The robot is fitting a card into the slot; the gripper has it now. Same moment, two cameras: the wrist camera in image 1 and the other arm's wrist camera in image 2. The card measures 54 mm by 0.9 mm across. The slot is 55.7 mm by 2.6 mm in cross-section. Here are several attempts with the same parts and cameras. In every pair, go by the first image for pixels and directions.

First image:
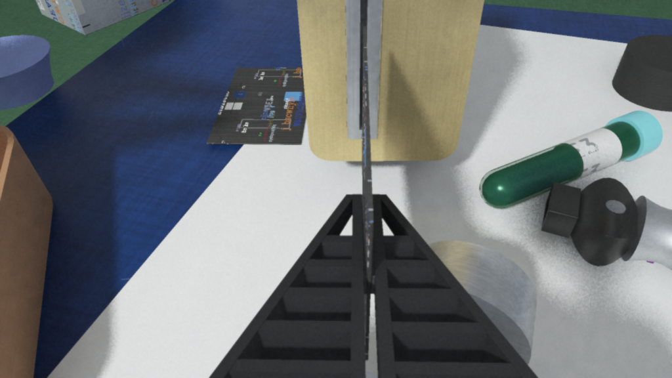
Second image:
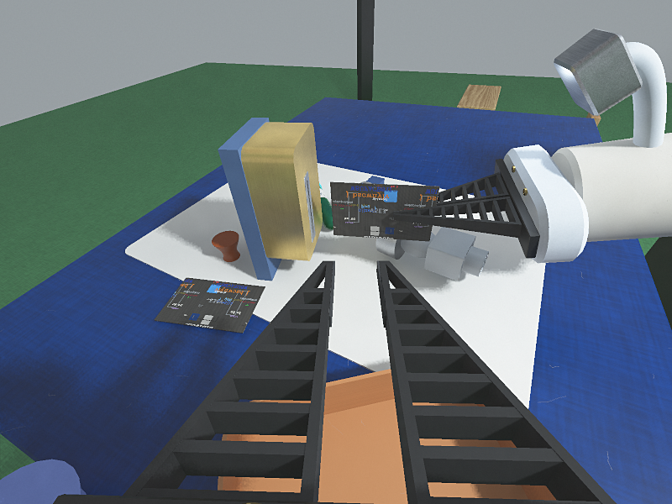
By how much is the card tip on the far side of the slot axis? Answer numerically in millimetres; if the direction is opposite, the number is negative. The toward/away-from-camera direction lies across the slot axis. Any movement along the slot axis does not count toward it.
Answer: 0.0

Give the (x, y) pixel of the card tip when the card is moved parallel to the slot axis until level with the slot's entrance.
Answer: [363, 71]

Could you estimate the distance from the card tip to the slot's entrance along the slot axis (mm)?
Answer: 19.1

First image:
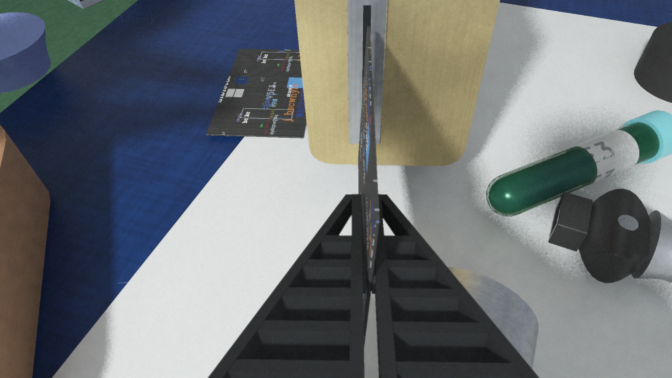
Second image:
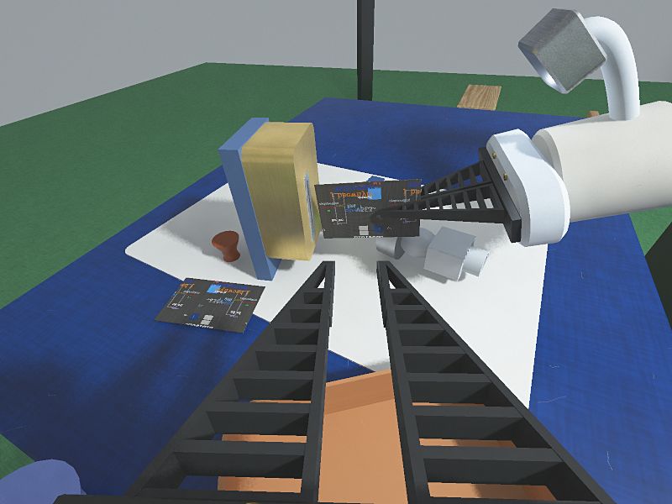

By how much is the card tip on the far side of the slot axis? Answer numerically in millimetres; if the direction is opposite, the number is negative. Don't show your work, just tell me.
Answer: 3.3

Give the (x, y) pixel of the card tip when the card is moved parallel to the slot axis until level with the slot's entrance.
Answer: [363, 85]

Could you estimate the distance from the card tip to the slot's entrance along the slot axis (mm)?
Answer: 7.8

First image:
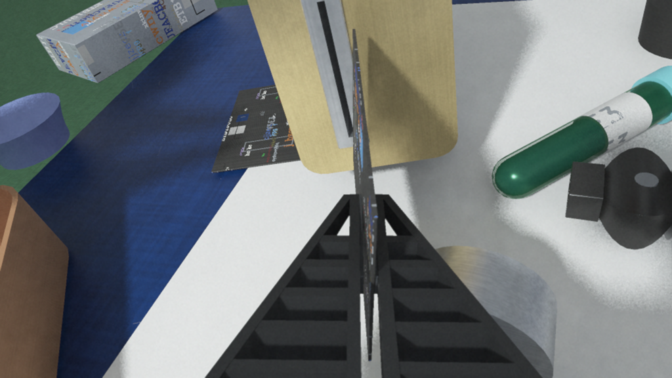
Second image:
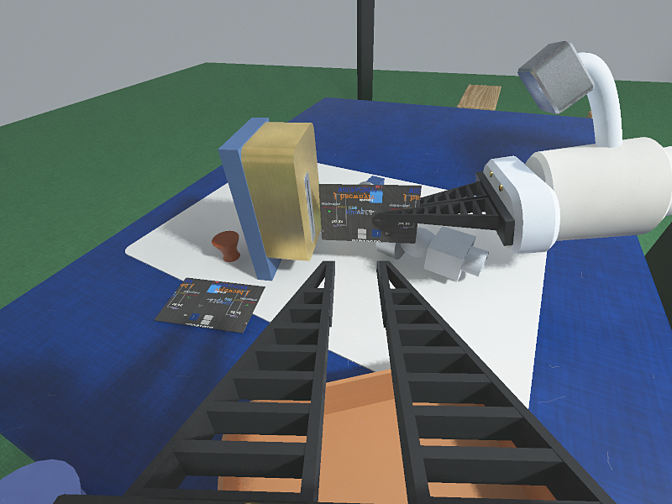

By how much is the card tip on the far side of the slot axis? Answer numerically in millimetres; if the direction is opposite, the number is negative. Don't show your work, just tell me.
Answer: 5.9

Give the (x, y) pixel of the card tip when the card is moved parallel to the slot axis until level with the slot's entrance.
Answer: [353, 90]

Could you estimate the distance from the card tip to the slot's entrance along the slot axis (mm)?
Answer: 7.2
